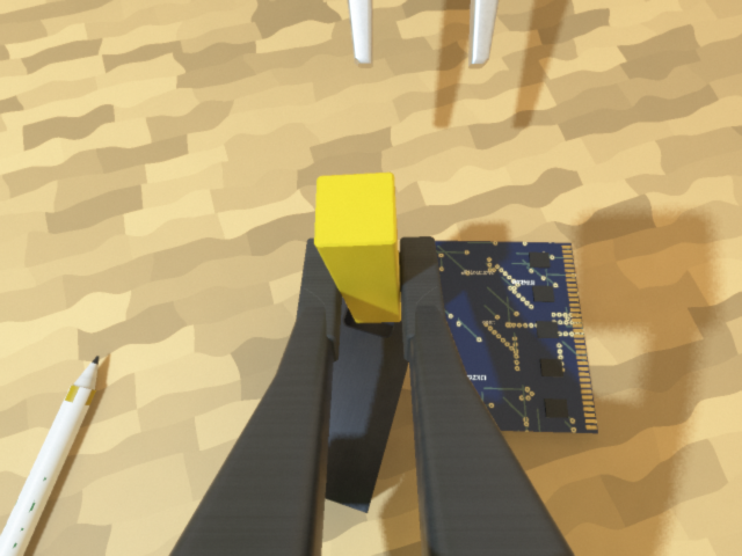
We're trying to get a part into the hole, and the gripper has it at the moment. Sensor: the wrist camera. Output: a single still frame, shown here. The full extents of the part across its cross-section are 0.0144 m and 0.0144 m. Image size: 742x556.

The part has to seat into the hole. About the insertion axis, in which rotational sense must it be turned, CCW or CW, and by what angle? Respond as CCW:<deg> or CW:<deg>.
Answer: CW:17

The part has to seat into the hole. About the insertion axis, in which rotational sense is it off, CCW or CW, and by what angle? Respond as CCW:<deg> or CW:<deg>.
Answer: CCW:17

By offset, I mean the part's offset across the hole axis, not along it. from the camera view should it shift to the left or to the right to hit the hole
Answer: to the left

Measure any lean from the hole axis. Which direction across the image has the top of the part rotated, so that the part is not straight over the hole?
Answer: Left

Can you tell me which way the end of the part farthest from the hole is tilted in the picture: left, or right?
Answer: Left

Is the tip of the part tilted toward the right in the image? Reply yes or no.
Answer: yes
